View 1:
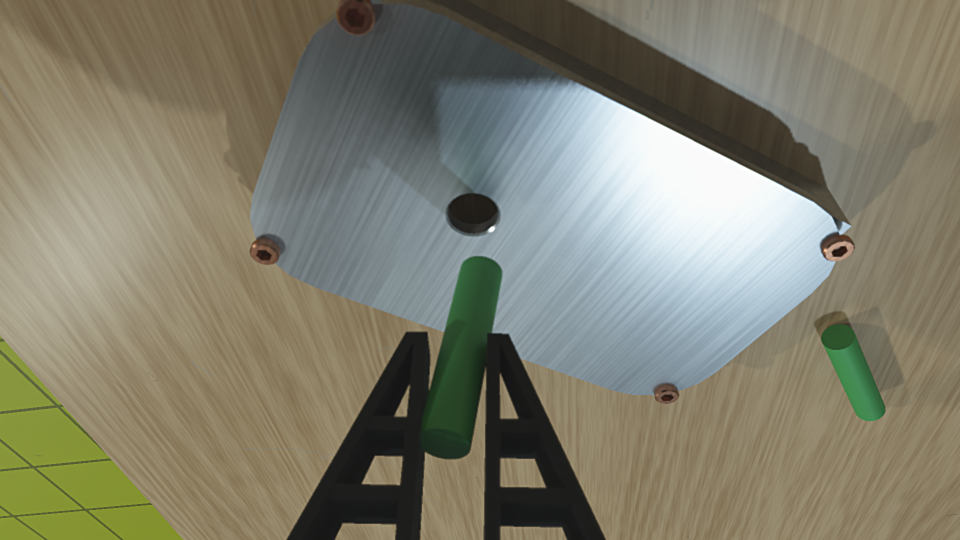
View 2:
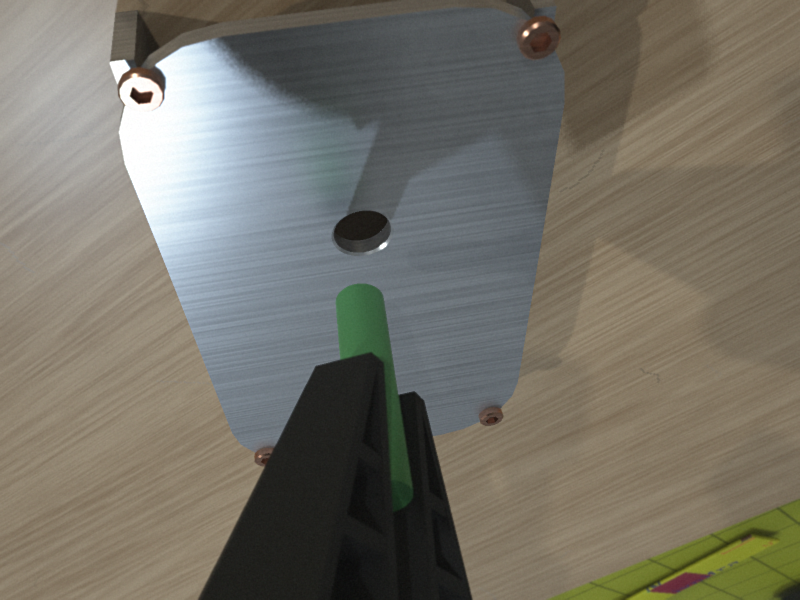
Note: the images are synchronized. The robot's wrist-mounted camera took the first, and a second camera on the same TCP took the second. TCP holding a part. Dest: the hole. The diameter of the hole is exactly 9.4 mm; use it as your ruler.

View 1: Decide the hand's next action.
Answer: Swing the part's tail end 8° to the right, pivoting on its tip. Move the part 1.8 mm to the left and 3.6 mm toward the viewer. Then push it straight in.

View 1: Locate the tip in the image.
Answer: (481, 271)

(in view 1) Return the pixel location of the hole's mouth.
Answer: (473, 215)

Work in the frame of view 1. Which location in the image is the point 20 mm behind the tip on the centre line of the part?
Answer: (462, 360)

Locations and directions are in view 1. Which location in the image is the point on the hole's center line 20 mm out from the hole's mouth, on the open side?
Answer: (470, 291)

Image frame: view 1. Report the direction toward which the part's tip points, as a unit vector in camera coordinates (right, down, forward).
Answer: [0.15, -0.68, 0.72]

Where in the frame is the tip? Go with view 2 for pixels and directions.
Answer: (359, 301)

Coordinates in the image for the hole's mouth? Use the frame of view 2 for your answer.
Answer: (362, 233)

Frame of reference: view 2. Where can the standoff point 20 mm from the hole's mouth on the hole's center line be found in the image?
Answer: (384, 329)

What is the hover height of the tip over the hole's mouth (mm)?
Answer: 11.3

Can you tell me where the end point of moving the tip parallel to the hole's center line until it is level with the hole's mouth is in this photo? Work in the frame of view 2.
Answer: (349, 249)

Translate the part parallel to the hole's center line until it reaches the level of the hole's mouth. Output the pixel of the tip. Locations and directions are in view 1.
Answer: (482, 230)
